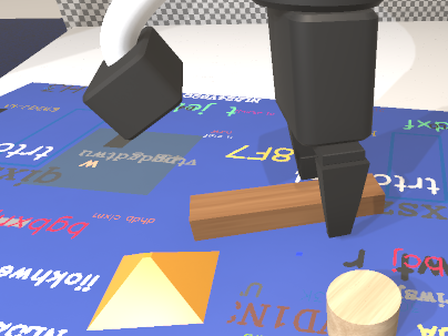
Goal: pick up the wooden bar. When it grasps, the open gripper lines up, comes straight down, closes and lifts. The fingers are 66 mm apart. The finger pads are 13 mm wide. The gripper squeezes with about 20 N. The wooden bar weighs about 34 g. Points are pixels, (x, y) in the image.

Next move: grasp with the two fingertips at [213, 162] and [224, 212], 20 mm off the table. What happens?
The fingers miss it, and close on air.
